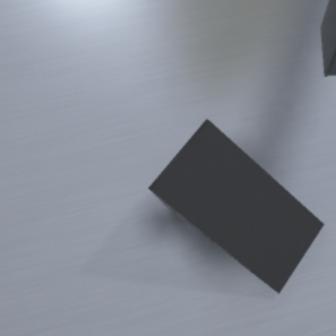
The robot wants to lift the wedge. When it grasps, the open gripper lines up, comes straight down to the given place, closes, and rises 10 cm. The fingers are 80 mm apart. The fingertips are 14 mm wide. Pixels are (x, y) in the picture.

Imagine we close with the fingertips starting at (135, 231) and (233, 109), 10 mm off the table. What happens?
It's held firmly, and lifts cleanly.
